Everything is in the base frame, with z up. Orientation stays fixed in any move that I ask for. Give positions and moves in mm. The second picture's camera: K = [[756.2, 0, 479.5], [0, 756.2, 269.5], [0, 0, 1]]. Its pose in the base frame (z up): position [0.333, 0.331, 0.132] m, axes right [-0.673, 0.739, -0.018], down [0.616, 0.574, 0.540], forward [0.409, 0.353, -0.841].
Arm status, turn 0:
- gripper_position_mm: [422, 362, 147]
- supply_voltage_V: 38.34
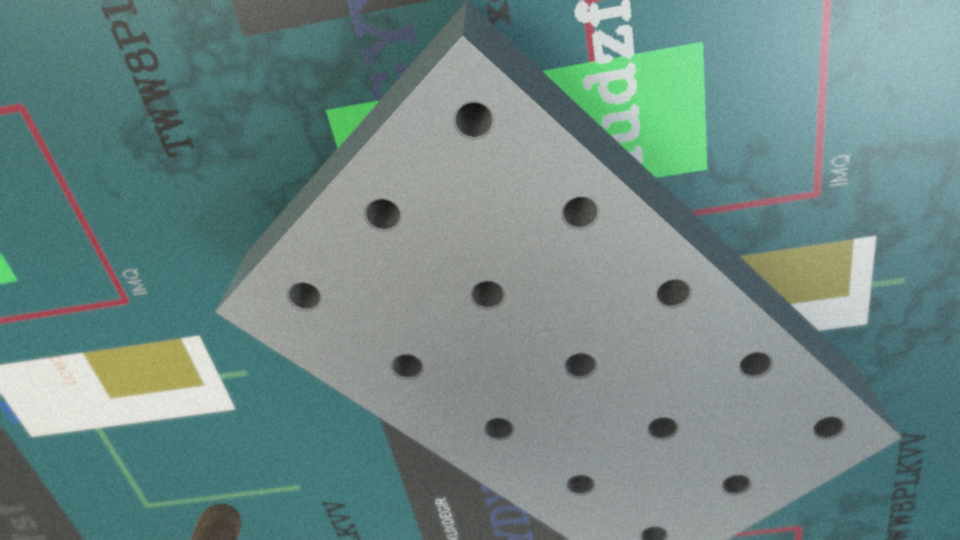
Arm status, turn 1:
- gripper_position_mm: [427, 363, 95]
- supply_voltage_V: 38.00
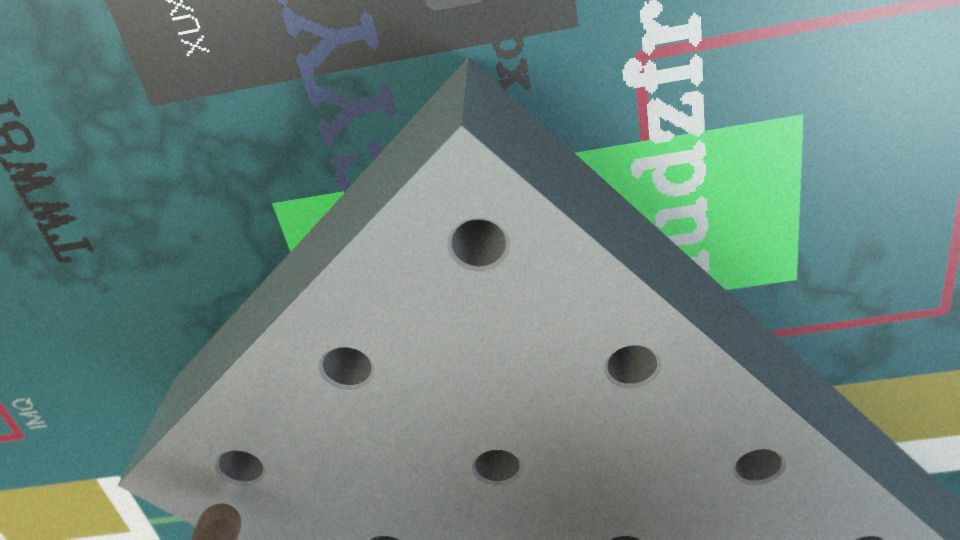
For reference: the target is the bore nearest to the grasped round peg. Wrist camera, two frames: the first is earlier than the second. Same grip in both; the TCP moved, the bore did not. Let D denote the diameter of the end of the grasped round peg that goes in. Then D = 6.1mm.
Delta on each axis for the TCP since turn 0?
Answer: [5, 1, -52]
